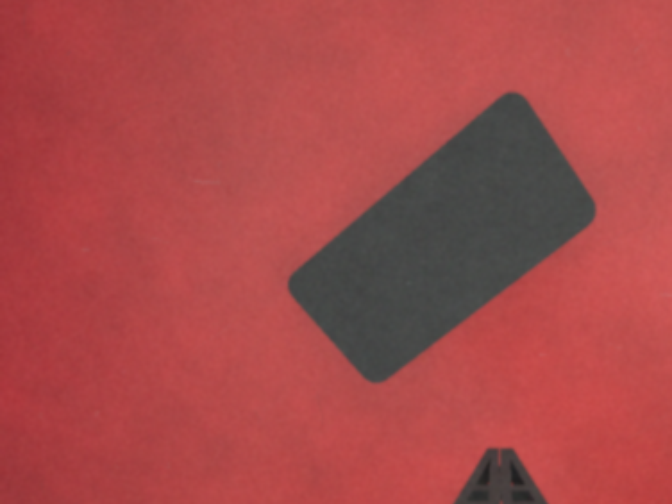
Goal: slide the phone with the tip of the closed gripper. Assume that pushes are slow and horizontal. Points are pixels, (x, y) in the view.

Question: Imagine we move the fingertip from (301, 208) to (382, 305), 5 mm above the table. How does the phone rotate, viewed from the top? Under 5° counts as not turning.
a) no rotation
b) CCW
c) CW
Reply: b
